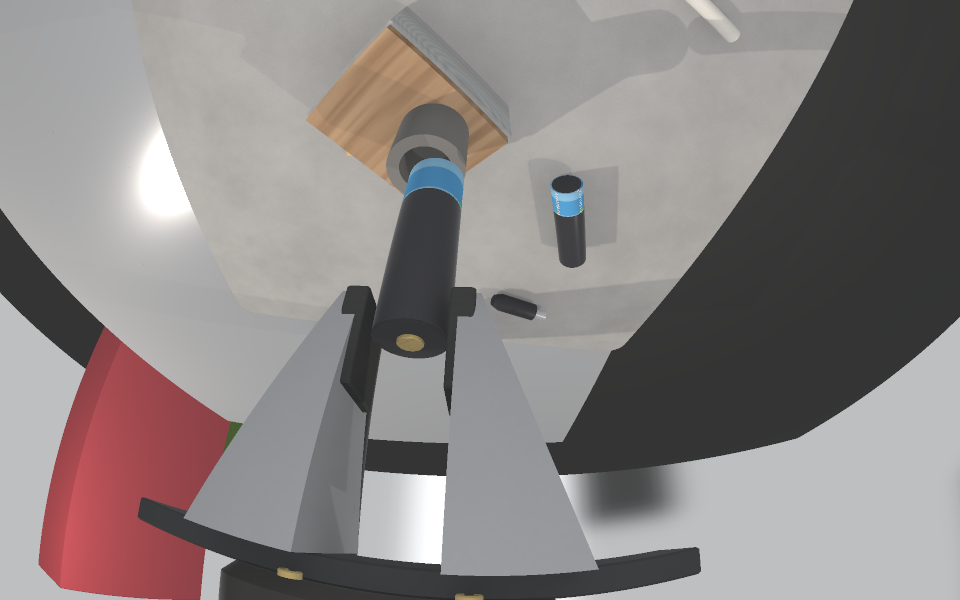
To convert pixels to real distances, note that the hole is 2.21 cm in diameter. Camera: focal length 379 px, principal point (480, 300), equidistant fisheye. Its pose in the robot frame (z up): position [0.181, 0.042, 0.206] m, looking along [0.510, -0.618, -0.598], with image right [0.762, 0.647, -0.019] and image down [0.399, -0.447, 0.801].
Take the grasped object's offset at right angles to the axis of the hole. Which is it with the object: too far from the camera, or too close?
Too close to the camera, 3.5 mm.

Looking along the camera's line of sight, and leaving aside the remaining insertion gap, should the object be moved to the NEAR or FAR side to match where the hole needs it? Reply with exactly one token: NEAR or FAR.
FAR

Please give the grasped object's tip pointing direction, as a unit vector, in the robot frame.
[0.00, 0.00, -1.00]

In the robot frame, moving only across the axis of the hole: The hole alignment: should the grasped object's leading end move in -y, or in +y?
-y

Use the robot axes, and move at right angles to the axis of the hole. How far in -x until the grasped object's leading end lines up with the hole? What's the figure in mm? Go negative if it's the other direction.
3.1

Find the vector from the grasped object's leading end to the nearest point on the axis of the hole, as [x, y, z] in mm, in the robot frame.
[-3.1, -5.5, 0.0]

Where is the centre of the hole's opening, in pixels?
(425, 169)

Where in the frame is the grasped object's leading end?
(436, 180)

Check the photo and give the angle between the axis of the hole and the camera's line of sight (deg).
34 degrees

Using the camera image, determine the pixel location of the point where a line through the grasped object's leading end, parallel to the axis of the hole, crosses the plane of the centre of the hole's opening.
(439, 164)

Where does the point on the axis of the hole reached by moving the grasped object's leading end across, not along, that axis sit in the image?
(421, 184)
